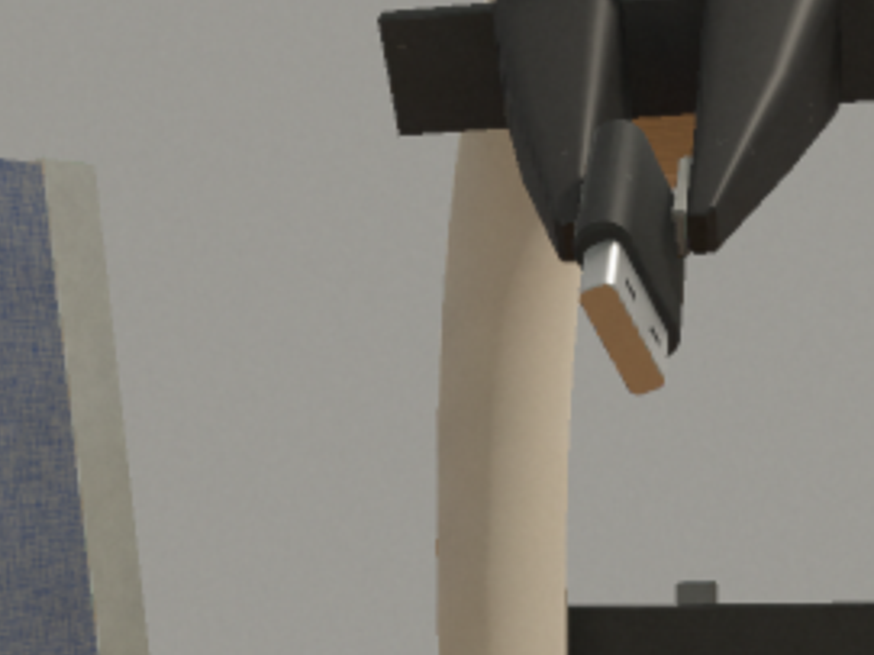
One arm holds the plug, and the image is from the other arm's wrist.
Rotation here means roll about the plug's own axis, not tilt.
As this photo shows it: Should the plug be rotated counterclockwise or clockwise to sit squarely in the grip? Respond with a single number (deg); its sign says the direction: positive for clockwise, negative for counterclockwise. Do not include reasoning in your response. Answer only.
19
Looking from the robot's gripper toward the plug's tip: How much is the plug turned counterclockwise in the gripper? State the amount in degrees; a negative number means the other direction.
-19
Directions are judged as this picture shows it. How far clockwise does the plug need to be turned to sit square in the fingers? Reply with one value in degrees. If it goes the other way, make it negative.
19
